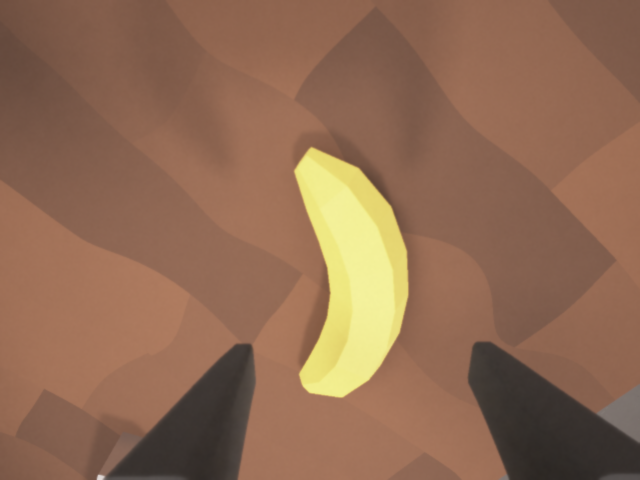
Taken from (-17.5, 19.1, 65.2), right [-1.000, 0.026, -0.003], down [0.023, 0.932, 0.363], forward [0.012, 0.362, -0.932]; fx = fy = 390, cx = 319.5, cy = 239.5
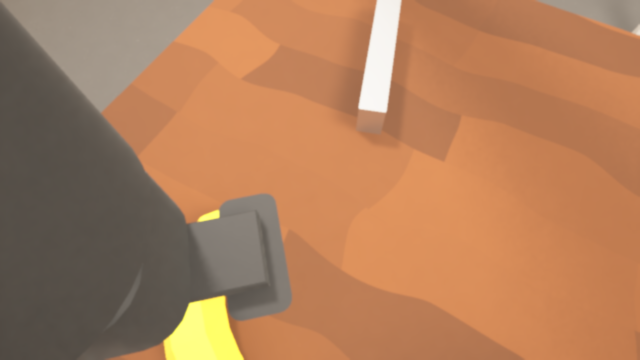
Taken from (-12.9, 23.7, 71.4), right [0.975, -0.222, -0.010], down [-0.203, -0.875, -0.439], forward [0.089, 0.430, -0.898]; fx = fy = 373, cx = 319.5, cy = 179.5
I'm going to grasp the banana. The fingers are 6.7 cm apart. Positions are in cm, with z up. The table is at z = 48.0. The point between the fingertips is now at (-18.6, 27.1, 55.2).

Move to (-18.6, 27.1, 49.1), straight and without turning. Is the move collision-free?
Yes.
